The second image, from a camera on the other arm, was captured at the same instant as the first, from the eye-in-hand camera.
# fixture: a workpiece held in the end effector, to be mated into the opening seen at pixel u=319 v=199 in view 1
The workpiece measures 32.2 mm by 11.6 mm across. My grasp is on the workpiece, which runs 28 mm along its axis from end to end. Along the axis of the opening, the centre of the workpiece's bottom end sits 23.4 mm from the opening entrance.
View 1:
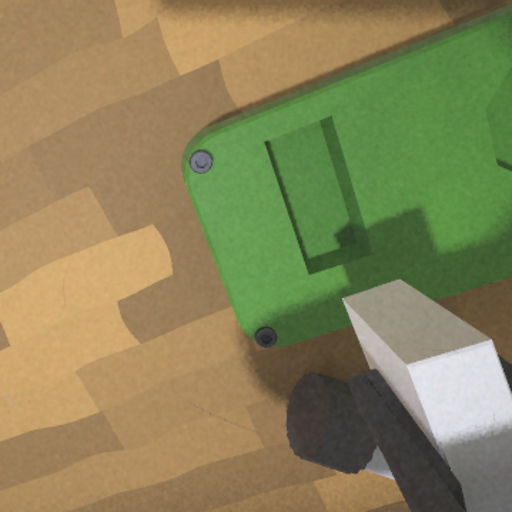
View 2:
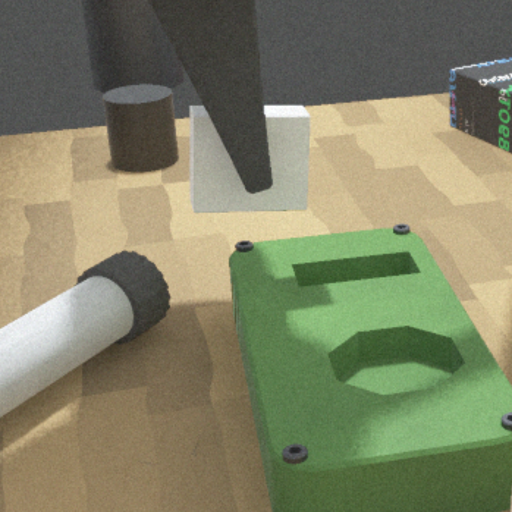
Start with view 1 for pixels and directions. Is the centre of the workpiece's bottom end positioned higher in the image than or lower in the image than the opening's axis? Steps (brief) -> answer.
Leading end at (396, 356), opening at (319, 199)
Gap along the axis ≈ 23.4 mm
Pushed straight in, it lands at (349, 306)
Its miss has a component of 107.2 px toward the bottom of the picture
Scale that way ≈ 3.75 px/mm
Offset = 107.2 / 3.75 = 28.6 mm
So: lower

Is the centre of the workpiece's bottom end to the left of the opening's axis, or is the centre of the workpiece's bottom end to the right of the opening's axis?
right

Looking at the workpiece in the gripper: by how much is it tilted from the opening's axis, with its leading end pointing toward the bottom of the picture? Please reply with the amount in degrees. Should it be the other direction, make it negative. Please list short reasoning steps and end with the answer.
Leading end at (396, 356)
20 mm back along its center line: (452, 415)
If it were straight, that would be at (460, 423)
The difference has a component of 7.9 px toward the top of the picture
At about 5.28 px/mm, that's 7.9 / 5.28 = 1.5 mm
Its rear end leans asin(1.5 / 20) = 4° that way, so its leading end points toward the bottom of the picture
So: 4
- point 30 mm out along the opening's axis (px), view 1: (378, 233)
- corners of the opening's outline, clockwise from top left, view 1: (264, 141), (331, 115), (373, 254), (308, 275)
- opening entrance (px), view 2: (355, 268)
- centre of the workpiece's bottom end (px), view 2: (248, 205)
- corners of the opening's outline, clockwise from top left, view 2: (291, 264), (408, 251), (421, 272), (298, 287)
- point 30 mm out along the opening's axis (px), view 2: (351, 175)
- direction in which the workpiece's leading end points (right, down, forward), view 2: [-0.07, 0.93, 0.35]
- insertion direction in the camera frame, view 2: [0.01, 0.92, 0.40]
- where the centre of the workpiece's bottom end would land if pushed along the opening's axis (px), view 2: (254, 278)
